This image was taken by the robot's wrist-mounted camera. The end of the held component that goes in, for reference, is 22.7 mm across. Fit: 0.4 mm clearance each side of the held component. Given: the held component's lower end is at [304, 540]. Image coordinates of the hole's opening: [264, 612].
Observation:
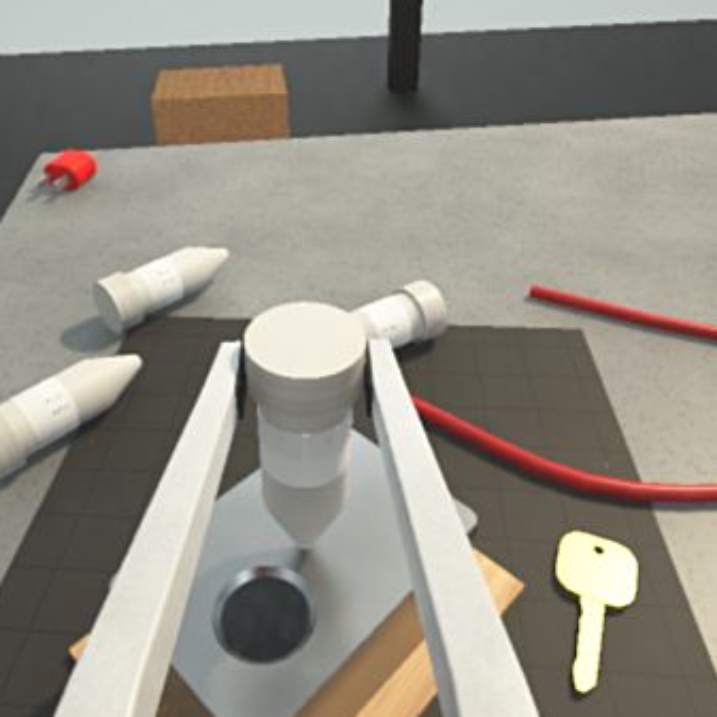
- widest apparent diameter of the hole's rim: 92 px
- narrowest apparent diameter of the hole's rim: 83 px
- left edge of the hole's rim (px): [219, 617]
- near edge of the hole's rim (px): [266, 656]
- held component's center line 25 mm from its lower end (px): [304, 480]
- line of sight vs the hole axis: 32 degrees
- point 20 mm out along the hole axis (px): [259, 564]
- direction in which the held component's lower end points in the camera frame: [-0.01, 0.84, 0.55]
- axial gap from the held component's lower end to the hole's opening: 0.003 m
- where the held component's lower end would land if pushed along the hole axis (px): [305, 548]
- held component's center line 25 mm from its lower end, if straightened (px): [301, 479]
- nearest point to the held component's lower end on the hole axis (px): [264, 604]
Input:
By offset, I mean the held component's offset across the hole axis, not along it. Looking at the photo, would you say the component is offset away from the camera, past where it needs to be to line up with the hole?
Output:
Yes
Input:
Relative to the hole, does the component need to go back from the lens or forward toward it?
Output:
Forward toward the lens, 18 mm.
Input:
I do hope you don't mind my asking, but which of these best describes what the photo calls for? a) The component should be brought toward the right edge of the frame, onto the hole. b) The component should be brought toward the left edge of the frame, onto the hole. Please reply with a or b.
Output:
b
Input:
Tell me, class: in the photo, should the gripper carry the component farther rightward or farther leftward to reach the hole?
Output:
It should carry it farther leftward.
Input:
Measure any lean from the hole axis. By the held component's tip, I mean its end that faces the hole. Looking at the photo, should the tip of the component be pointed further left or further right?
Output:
It should be pointed further right.
